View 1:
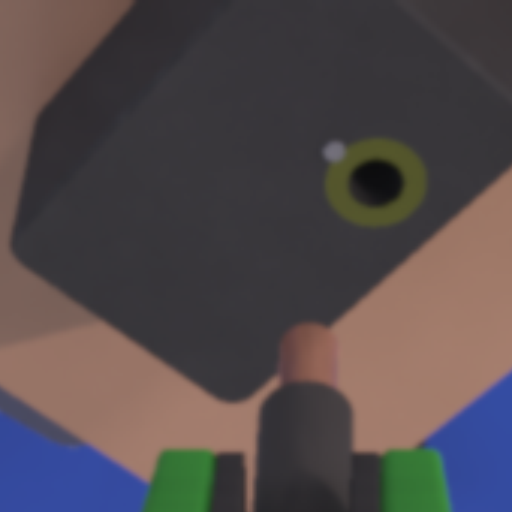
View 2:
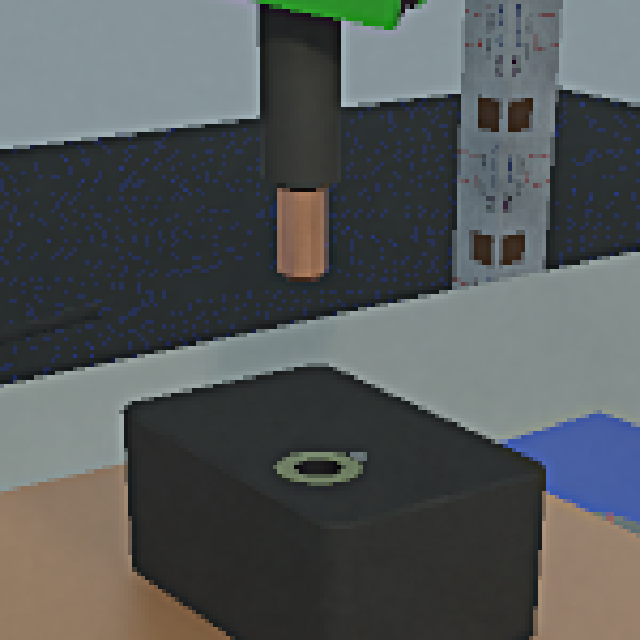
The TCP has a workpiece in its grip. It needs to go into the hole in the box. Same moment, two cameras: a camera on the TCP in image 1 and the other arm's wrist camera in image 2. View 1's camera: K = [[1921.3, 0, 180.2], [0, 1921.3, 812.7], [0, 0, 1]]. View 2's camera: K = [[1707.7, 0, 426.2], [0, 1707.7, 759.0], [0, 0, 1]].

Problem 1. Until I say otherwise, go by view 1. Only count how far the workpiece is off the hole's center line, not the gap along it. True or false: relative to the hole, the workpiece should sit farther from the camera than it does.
False

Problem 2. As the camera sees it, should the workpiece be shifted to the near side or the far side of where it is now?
the near side

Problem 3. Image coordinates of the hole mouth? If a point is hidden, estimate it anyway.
(375, 183)

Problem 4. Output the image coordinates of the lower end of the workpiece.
(309, 341)

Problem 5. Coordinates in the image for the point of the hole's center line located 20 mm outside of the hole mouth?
(373, 309)

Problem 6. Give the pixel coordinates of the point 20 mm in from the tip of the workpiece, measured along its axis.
(303, 485)

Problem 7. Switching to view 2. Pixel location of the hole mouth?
(318, 467)

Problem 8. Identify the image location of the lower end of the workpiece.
(301, 277)

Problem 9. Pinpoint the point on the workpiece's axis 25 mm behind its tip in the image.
(300, 43)

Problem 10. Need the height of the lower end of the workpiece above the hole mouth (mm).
20.5 mm

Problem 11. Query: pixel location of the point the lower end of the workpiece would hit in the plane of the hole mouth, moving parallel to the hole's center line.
(302, 447)

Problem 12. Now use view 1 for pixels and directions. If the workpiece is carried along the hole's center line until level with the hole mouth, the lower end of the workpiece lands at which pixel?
(315, 212)

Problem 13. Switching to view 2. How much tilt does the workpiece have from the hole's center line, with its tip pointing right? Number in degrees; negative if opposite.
0

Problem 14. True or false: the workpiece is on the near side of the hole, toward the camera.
False

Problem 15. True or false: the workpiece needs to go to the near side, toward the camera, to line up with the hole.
True
